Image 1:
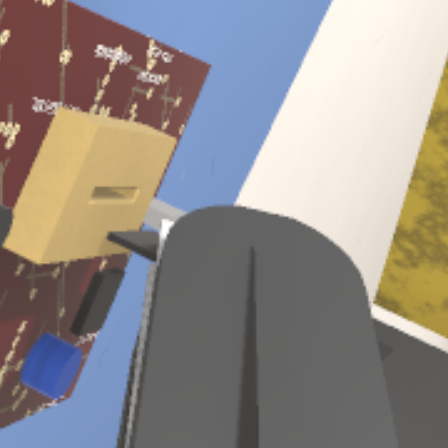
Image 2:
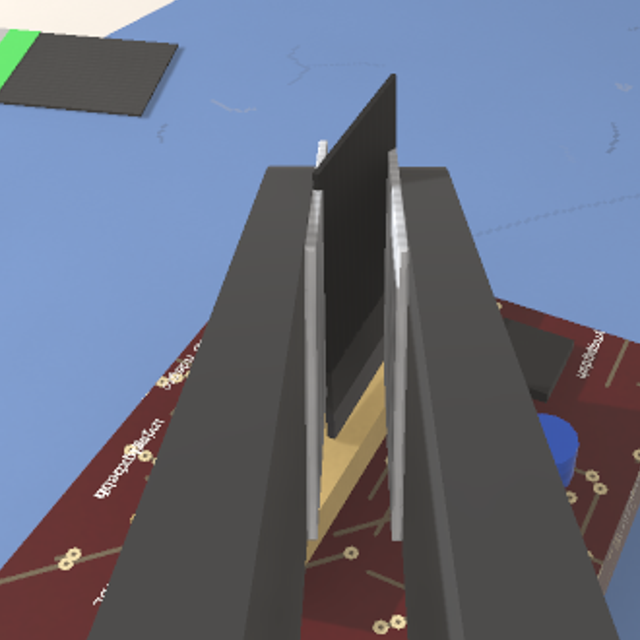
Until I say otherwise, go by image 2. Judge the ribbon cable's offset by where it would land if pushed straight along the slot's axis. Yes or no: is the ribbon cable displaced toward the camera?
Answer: No

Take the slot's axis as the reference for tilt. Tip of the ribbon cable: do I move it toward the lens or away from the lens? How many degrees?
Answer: Toward the lens, 2.0°

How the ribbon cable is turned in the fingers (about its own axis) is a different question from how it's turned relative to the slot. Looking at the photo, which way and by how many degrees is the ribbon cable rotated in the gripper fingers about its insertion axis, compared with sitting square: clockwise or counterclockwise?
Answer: clockwise, 25.6°

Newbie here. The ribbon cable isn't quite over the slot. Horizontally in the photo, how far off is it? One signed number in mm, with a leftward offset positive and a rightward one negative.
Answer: -9 mm

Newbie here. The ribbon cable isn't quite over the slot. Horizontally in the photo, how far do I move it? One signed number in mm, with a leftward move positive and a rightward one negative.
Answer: +9 mm
